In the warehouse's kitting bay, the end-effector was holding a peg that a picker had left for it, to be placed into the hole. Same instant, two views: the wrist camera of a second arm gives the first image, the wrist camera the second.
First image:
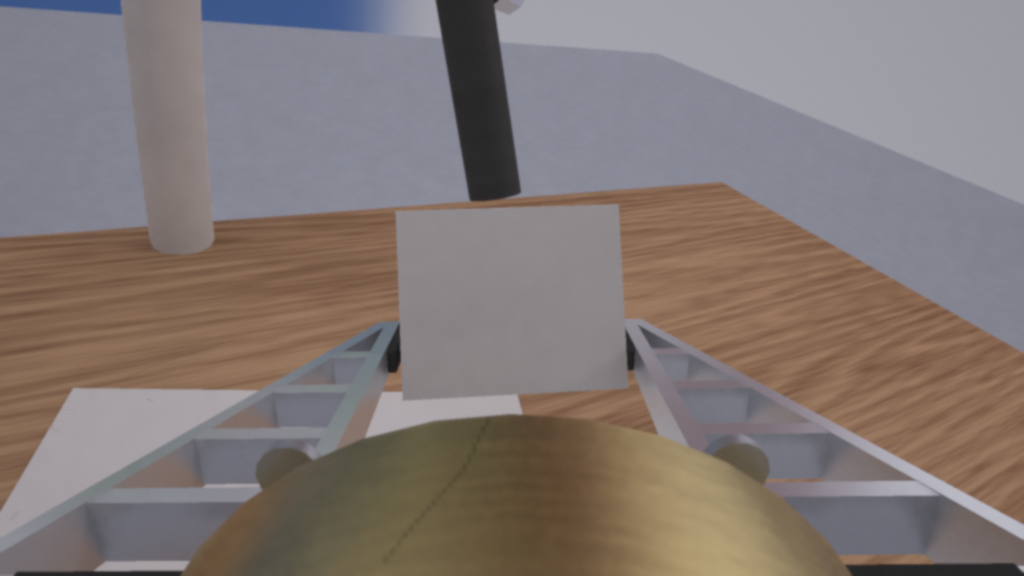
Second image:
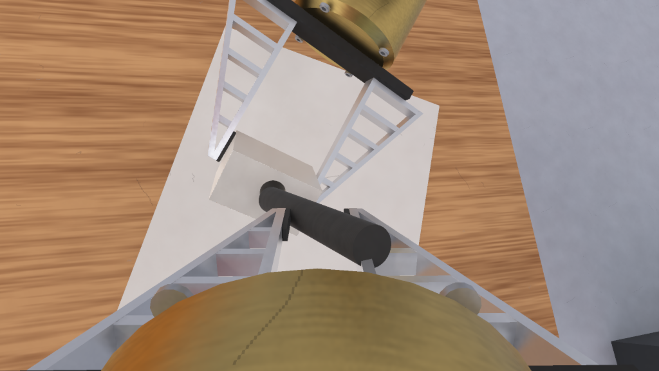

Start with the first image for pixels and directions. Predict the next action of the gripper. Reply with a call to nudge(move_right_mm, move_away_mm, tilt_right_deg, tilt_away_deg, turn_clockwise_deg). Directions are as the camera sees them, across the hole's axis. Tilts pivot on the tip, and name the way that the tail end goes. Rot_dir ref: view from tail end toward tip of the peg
nudge(-0.1, -1.6, 6, 20, 0)
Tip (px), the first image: (495, 195)
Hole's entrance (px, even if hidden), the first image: (496, 216)
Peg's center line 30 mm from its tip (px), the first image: (471, 41)
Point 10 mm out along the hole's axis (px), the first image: (493, 168)
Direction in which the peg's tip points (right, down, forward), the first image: [0.15, 0.94, 0.30]
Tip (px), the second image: (271, 199)
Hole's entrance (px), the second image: (272, 192)
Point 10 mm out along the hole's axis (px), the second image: (273, 201)
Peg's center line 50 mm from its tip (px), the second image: (320, 222)
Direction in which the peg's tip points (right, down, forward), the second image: [-0.43, -0.11, 0.90]
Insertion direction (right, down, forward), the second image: [-0.16, -0.36, 0.92]
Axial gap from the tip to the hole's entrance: 4.6 mm
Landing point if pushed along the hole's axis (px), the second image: (270, 195)
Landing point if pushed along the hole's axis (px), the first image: (496, 218)

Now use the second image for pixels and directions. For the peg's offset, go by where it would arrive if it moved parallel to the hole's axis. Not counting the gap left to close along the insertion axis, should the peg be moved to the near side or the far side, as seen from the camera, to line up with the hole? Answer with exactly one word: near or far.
near

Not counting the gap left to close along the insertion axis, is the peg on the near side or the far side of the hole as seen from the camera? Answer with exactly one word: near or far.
far
